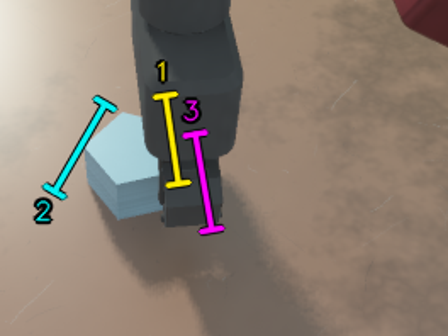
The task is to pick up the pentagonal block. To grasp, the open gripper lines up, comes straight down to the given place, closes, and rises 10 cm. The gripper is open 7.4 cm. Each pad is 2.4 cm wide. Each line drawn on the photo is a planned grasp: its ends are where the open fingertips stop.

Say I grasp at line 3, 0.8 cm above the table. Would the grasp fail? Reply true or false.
true
